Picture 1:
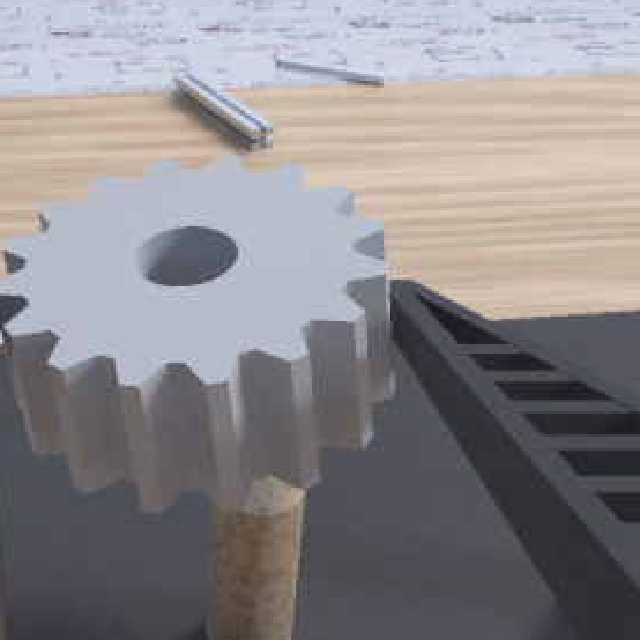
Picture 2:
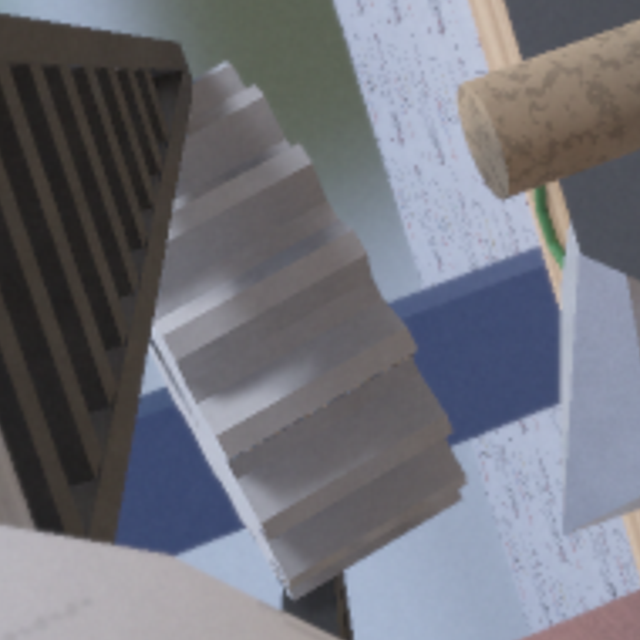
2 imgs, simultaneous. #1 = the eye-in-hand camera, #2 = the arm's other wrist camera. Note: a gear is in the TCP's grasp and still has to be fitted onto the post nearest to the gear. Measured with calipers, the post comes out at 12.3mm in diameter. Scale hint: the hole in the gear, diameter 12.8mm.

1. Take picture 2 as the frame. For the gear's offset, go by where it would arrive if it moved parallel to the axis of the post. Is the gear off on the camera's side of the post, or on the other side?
the other side

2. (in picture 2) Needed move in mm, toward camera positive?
3.1 mm

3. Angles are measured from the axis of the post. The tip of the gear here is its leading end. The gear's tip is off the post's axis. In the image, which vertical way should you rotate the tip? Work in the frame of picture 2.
Down

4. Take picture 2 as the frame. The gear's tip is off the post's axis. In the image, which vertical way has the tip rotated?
Up

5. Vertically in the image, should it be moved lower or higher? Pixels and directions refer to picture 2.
Higher
